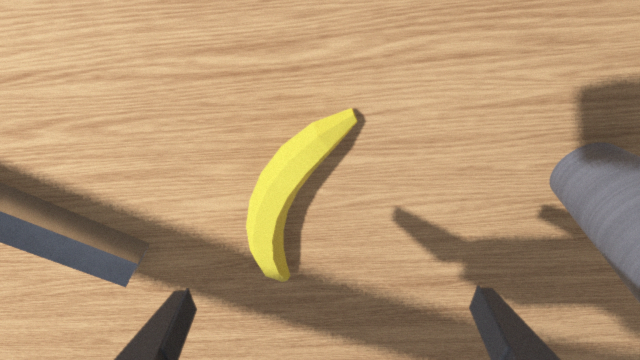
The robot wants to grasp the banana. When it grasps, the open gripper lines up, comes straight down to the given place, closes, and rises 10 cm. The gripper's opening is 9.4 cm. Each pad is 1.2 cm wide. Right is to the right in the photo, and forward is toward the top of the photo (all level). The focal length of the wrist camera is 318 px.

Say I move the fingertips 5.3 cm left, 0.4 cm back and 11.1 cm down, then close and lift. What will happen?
A finger hits the banana on the way in.

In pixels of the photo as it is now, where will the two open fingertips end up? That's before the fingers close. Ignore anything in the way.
(171, 151) and (318, 147)

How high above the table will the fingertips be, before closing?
0.4 cm

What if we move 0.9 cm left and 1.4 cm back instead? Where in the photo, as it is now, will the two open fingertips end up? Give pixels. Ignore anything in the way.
(177, 322) and (436, 320)

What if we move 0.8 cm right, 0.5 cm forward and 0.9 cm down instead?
(220, 270) and (489, 267)

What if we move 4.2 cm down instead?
(225, 218) and (436, 215)

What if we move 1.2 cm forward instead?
(185, 276) and (482, 273)
